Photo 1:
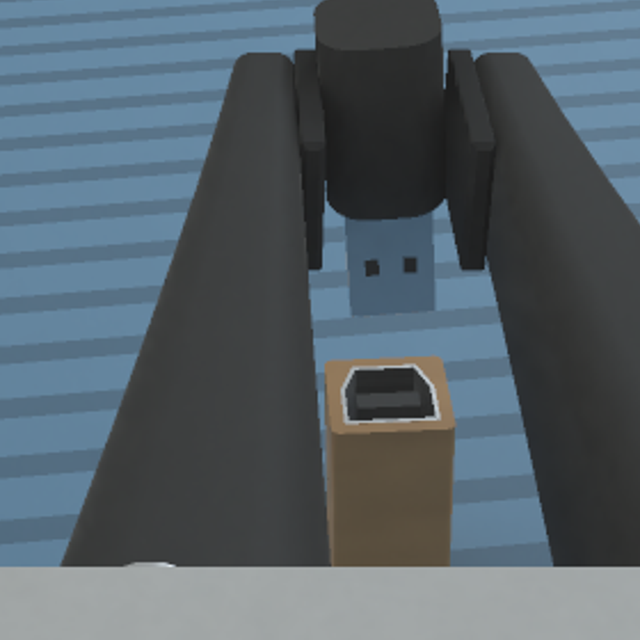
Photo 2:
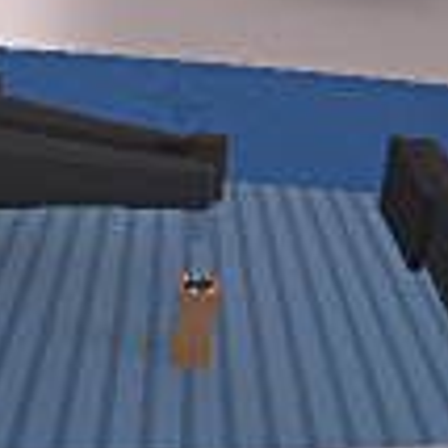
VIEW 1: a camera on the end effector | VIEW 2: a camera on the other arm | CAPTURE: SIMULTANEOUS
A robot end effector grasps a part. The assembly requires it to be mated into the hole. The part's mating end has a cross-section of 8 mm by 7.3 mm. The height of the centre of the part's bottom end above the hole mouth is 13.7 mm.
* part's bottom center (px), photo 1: [390, 293]
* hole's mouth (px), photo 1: [388, 393]
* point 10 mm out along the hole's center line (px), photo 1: [389, 314]
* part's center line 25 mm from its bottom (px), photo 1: [379, 64]
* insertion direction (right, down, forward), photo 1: [0.04, 0.86, 0.52]
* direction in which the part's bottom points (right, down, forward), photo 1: [0.09, 0.86, 0.51]
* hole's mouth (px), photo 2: [198, 284]
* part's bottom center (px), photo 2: [197, 238]
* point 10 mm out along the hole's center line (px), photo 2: [202, 251]
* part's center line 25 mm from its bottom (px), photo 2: [207, 152]
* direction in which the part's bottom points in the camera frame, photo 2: [-0.06, 0.96, 0.29]
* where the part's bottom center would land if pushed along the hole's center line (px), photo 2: [193, 283]
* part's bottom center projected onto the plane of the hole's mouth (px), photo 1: [388, 404]

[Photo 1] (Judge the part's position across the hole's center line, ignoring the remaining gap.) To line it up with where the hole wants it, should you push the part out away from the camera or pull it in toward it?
Push out

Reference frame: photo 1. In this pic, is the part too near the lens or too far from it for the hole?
Too near

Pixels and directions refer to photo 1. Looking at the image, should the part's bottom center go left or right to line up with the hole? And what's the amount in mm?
0 mm

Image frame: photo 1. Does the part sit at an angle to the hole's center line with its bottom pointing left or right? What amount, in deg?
right, 3°

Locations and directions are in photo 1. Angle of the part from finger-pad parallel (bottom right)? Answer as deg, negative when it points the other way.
5

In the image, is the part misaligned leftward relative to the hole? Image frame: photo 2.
Yes
